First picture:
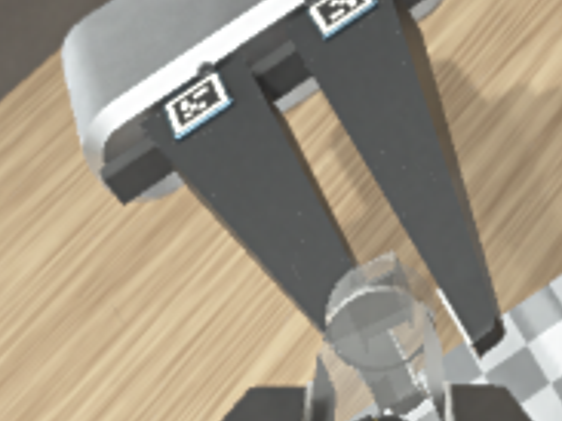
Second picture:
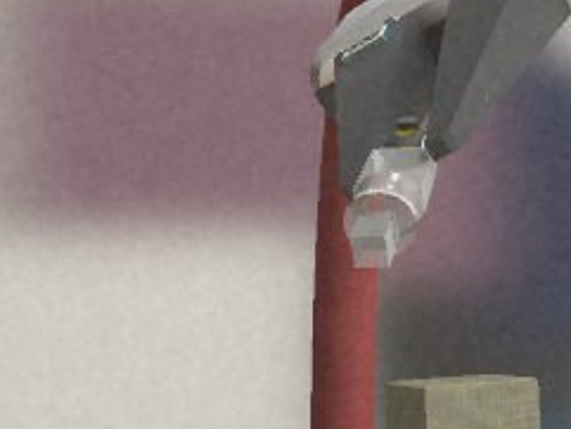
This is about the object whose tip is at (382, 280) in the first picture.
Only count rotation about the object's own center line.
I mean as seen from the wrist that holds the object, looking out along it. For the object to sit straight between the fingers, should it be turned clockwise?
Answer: Yes

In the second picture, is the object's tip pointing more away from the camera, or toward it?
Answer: Toward
